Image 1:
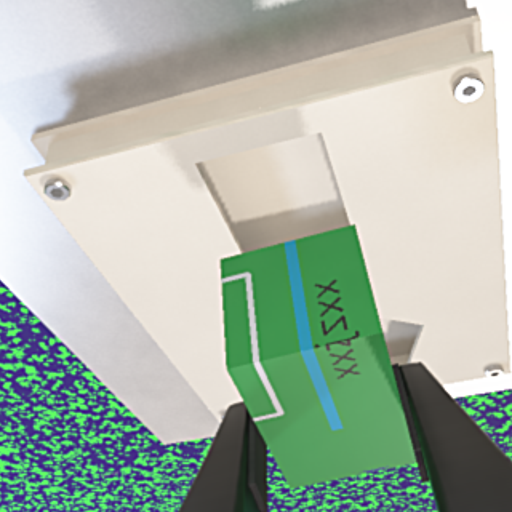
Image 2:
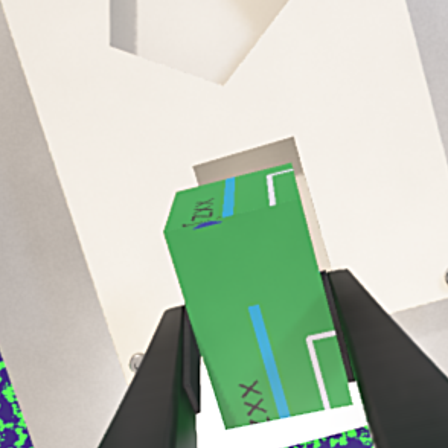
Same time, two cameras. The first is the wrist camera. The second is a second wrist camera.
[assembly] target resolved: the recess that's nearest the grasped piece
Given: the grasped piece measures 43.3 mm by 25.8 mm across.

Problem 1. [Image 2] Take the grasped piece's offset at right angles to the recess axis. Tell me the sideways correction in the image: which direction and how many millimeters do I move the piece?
Right, 3.9 mm

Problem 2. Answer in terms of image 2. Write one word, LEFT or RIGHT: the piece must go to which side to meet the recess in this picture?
RIGHT

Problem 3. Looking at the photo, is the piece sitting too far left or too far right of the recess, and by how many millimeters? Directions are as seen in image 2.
Too far left, 3.9 mm

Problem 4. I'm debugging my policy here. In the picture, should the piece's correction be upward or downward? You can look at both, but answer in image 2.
Upward

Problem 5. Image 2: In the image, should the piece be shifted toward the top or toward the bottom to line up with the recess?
Toward the top

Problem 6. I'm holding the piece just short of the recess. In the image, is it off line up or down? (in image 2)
down

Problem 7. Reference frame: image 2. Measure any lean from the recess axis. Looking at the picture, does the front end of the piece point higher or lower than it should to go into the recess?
higher

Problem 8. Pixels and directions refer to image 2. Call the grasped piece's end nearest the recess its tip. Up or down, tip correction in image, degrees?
Down 7°

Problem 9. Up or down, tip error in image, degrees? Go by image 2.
Up 7°

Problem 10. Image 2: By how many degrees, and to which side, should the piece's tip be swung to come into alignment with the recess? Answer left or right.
2 degrees, left

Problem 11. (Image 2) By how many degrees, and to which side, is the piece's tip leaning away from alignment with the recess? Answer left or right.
2 degrees, right

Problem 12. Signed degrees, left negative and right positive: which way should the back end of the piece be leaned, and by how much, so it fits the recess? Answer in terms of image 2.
+2°
